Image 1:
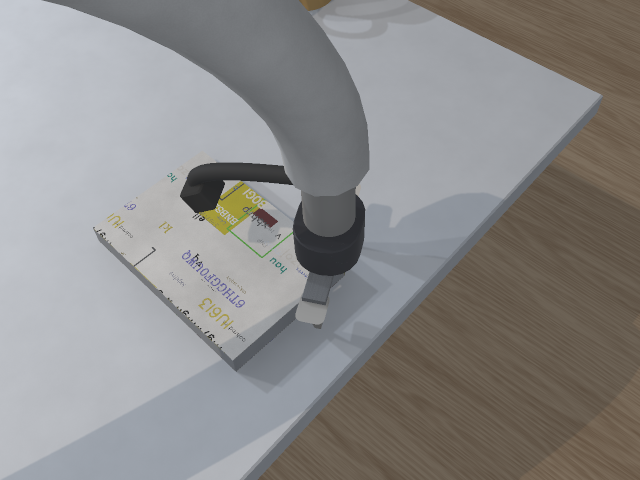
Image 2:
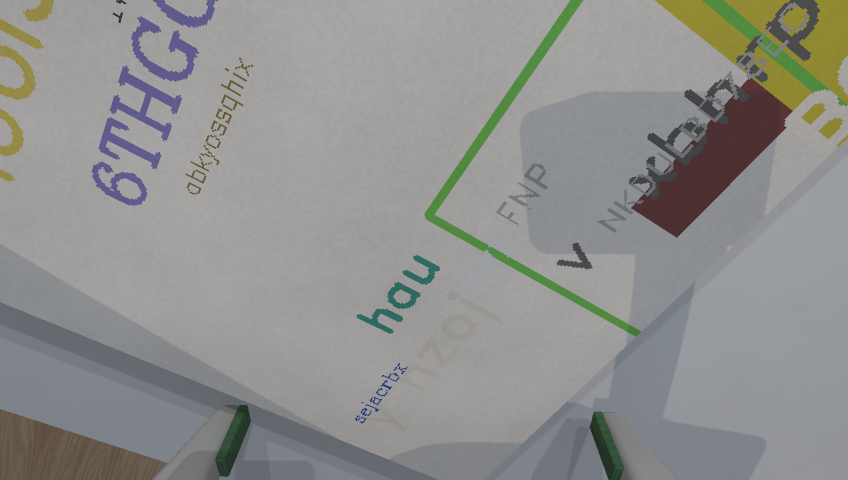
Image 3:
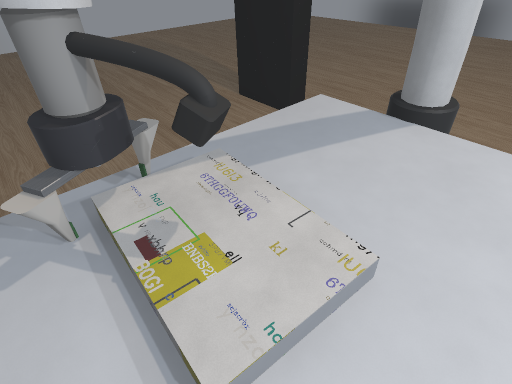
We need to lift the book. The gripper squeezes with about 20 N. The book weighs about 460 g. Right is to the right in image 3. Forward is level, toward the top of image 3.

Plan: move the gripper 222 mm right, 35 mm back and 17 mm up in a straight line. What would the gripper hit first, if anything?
The book
